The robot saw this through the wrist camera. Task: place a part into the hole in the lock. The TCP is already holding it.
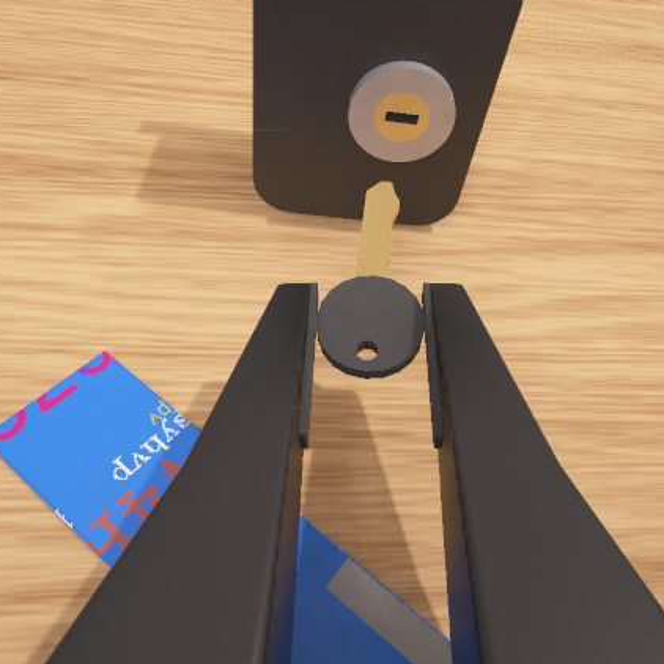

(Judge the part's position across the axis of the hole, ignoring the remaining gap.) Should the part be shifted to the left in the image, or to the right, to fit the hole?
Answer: It should be shifted to the right.
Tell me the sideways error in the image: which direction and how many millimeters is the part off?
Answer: Left, 4.5 mm
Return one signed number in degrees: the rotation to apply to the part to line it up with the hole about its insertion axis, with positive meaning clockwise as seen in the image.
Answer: 8
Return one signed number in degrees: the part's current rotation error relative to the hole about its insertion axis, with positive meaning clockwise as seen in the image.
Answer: -8
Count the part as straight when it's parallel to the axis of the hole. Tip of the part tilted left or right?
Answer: Right
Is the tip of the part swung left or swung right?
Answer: It's swung right.
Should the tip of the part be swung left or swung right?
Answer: It should be swung left.
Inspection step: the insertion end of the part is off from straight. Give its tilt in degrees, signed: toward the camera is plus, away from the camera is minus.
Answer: 10°
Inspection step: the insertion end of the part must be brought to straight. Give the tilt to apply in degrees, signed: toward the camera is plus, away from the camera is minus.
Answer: -10°
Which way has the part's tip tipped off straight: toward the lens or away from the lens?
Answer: Toward the lens, by 10°.
